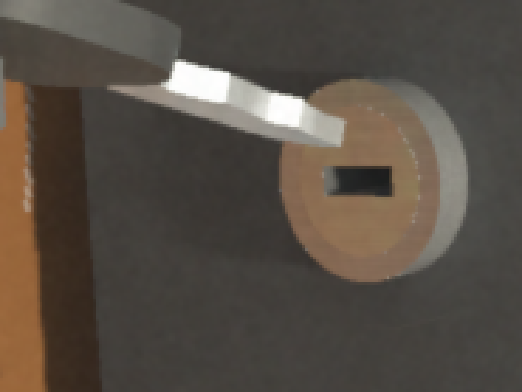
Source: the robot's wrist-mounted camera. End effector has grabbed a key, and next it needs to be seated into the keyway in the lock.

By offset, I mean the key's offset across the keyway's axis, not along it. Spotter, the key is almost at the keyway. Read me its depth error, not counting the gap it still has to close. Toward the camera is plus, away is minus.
+5 mm

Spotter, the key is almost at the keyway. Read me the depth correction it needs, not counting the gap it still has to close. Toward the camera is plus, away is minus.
-5 mm

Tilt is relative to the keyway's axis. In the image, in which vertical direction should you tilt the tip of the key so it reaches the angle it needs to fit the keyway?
Up

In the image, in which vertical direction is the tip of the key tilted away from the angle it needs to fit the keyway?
Down

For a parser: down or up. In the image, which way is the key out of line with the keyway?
up

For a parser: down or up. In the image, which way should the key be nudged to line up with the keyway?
down
